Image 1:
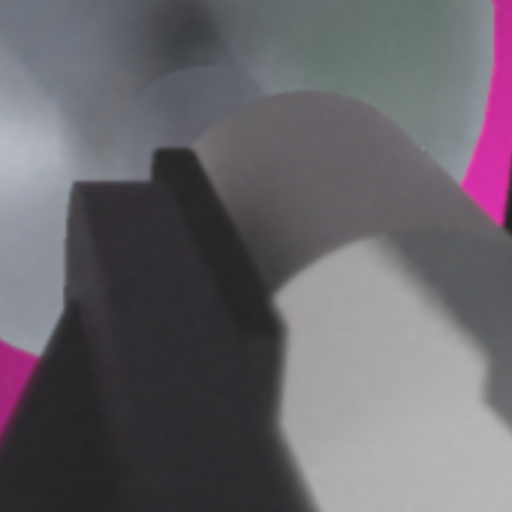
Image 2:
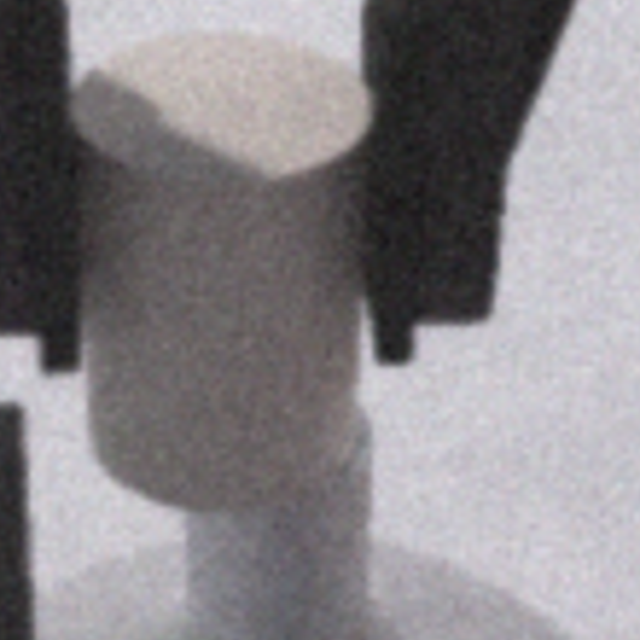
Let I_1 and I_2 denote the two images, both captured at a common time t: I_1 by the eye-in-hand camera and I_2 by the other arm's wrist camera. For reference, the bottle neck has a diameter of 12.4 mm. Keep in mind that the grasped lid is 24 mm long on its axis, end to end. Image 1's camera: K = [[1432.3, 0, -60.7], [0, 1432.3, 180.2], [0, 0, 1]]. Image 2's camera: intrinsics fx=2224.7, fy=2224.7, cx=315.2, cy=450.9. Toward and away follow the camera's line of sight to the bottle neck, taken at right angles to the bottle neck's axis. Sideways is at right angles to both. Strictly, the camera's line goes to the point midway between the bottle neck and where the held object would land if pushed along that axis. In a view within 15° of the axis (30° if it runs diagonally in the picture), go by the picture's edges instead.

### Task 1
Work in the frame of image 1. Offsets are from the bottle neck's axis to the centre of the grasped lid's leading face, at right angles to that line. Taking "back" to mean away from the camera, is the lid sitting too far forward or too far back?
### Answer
too far back
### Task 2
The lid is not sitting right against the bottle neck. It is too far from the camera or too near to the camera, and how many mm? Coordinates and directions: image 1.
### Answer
Too far from the camera, by 2 mm.
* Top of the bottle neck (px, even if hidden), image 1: (239, 218)
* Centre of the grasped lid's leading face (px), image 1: (296, 220)
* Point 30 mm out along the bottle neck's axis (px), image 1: (371, 462)
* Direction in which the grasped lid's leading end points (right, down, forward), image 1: [0.01, -0.33, 0.94]
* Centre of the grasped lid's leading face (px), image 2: (222, 430)
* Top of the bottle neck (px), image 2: (278, 431)
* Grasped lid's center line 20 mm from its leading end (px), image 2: (221, 163)
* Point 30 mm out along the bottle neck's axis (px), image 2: (281, 10)
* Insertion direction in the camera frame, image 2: [-0.02, 0.78, 0.62]
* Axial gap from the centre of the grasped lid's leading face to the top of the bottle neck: 0 mm
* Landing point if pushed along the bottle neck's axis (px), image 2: (222, 433)
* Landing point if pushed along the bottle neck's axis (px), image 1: (295, 218)
